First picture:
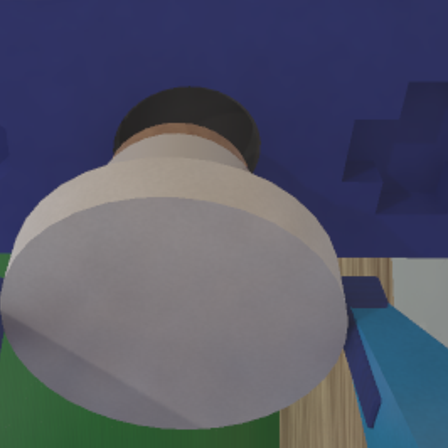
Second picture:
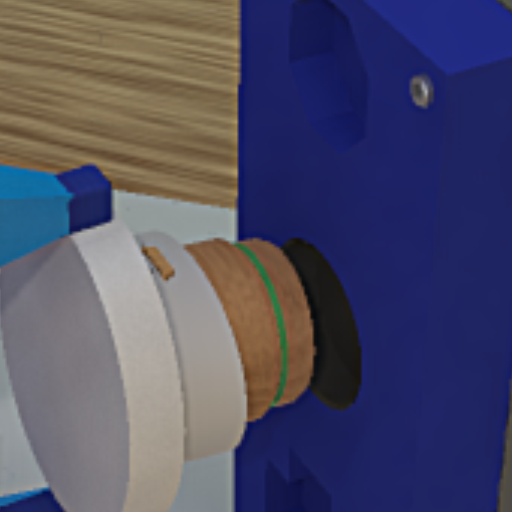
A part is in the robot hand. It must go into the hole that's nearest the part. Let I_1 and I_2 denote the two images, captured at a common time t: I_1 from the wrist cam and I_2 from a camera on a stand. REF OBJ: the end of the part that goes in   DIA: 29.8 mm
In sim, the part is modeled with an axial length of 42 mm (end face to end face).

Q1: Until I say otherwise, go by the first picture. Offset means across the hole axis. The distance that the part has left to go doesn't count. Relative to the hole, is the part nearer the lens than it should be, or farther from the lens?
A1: Farther
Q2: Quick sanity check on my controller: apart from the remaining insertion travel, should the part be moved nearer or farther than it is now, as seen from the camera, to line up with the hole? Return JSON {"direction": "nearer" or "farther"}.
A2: {"direction": "nearer"}
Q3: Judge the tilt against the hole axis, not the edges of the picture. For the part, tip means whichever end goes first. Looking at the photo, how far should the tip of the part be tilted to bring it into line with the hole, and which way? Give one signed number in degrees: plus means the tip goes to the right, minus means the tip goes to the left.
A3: -4°
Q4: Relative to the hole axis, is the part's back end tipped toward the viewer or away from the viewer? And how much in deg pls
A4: 1° away
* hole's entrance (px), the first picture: x=186, y=151
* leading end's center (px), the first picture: x=178, y=178
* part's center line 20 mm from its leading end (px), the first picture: x=174, y=242
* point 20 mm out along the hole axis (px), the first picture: x=190, y=208
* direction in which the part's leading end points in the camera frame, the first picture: [0.11, -0.63, 0.77]
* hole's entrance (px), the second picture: x=316, y=324
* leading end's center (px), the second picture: x=276, y=319
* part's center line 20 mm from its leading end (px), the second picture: x=174, y=343
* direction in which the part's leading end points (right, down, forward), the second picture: [0.91, -0.24, 0.35]
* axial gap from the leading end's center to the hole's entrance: 7.0 mm
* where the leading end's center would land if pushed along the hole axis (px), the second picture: x=310, y=308
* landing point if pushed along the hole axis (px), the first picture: x=176, y=159
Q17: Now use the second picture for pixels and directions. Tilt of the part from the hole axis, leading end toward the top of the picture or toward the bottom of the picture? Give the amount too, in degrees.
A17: 4° down
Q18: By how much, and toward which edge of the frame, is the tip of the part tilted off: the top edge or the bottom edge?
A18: 4° toward the bottom edge
